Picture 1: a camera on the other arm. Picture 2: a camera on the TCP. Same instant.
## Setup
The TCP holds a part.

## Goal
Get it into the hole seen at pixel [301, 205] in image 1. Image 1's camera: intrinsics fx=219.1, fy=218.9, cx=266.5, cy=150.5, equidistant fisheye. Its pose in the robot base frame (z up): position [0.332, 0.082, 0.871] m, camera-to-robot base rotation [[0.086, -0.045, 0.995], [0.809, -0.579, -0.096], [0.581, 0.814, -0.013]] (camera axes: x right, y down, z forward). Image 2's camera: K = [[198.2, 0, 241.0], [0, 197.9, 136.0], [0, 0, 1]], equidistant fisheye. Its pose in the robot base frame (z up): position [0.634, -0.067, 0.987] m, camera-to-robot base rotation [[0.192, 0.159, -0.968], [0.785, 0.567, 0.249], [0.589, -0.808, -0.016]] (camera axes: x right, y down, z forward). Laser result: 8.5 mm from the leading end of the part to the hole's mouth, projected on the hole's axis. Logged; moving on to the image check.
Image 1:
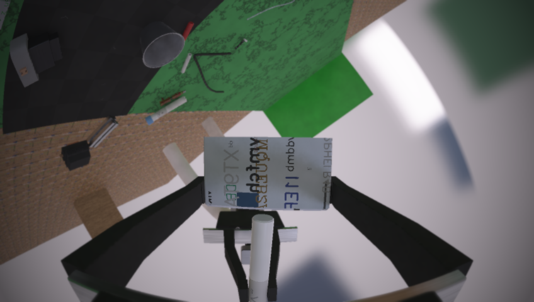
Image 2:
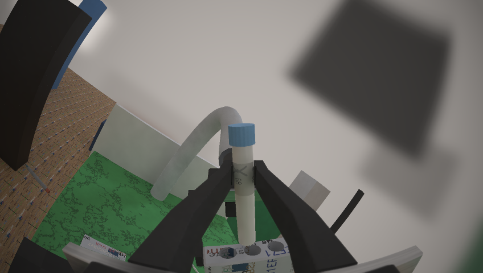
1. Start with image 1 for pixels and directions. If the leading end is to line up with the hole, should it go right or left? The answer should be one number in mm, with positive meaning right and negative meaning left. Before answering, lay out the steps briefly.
Leading end at (263, 217), hole at (301, 205)
Gap along the axis ≈ 8.5 mm
Pushed straight in, it lands at (263, 206)
Its miss has a component of 38.0 px left
Scale that way ≈ 1.35 px/mm
Offset = 38.0 / 1.35 = 28.1 mm
Answer: 28.1

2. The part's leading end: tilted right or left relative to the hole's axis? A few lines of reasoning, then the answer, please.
Leading end at (263, 217)
50 mm back along its center line: (259, 271)
If it were straight, that would be at (262, 272)
The difference has a component of 3.8 px left
At about 1.22 px/mm, that's 3.8 / 1.22 = 3.1 mm
Its tail end leans asin(3.1 / 50) = 4° that way, so its leading end points right
Answer: Right

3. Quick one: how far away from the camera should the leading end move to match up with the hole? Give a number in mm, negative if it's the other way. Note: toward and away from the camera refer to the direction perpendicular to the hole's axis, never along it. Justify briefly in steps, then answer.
Image 1: leading end at (263, 217), hole at (301, 205)
Image 2: leading end at (246, 241), hole at (275, 246)
Let g be the gap along the axis, d the offset away from image 1's camera, and s the offset to the right in image 1
s ≈ -28.1 mm
In image 1 it looks 10.3 mm out along the axis: 0.96 g - 0.29 d - 0.03 s = 10.3
In image 2 it looks -27.7 mm across the axis (right is positive): 0.4 d + 0.92 s = -27.7
Solving: g = 8.5 mm, d = -4.6 mm
Answer: 4.6

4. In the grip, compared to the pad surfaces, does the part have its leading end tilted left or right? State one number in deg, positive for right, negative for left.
3
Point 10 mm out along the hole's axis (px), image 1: (300, 218)
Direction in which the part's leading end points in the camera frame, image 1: [0.07, -1.00, -0.07]
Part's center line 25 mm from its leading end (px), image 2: (245, 220)
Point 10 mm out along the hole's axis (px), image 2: (276, 238)
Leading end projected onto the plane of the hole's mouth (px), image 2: (246, 247)

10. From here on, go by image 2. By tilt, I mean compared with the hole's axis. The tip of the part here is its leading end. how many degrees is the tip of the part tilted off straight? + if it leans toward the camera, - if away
-2°

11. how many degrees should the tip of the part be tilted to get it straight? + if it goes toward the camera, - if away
+2°
